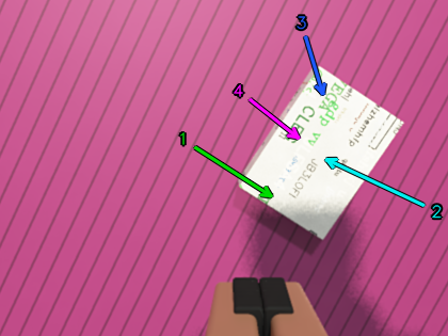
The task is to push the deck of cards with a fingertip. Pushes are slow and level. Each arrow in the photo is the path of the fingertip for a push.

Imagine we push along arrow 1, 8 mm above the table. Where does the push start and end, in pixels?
From (195, 147) to (270, 195)

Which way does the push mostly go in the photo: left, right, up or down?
right

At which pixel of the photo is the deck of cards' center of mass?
(318, 152)

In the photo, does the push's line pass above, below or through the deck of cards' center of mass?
Below it

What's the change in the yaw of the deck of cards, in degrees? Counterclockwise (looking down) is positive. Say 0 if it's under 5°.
30
